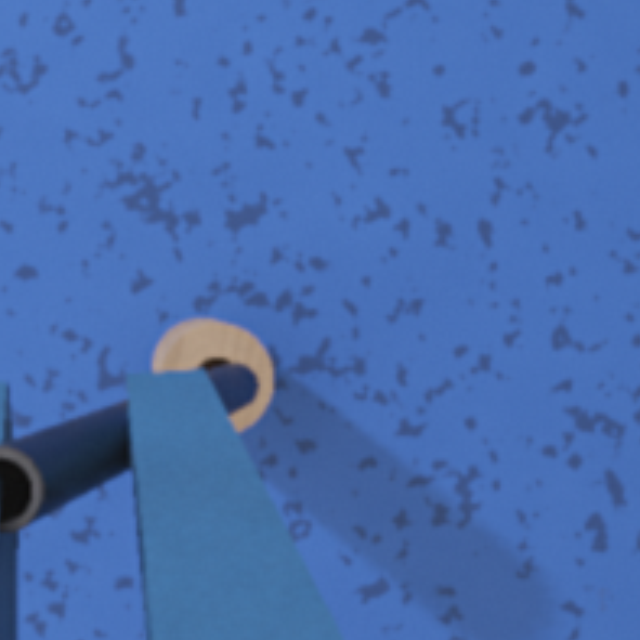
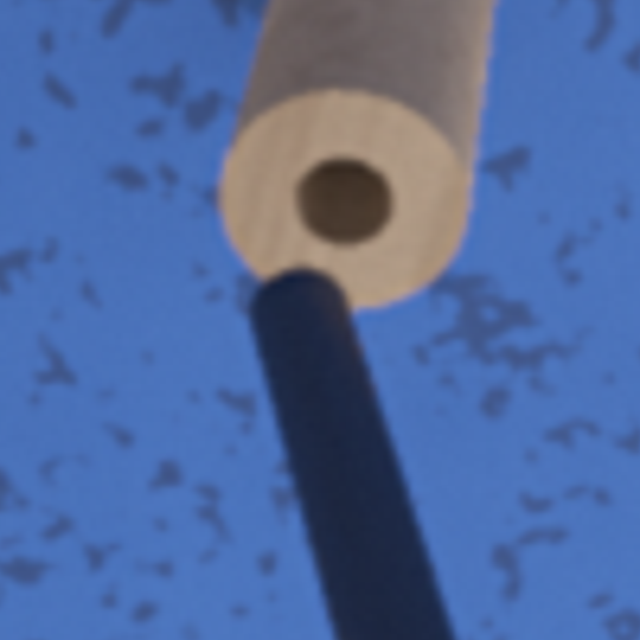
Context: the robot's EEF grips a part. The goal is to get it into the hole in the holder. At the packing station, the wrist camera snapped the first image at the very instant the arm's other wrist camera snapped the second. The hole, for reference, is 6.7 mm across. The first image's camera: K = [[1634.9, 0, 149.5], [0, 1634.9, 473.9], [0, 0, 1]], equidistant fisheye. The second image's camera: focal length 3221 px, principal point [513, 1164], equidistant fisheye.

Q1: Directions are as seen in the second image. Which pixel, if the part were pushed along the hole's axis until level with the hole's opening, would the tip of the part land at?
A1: [320, 200]

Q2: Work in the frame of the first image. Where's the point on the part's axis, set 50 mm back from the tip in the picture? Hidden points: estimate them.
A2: [160, 419]

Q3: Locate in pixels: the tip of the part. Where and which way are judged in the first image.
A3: [236, 385]

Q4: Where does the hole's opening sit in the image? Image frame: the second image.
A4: [344, 201]

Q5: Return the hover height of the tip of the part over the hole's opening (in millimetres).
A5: 14.8 mm

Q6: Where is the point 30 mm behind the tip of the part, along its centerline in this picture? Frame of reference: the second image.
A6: [377, 578]

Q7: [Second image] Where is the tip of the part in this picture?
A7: [298, 310]

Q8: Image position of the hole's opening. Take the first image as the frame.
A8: [217, 379]

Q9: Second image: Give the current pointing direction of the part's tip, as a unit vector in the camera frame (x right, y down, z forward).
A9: [-0.20, -0.70, 0.69]

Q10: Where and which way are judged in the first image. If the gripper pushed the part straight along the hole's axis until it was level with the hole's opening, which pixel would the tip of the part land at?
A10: [227, 379]

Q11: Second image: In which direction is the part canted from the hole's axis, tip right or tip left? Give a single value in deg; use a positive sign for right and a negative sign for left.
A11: -14

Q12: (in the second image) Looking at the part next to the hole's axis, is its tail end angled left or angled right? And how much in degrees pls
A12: Right, 14°

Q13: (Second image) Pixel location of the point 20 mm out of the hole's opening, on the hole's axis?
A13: [314, 354]
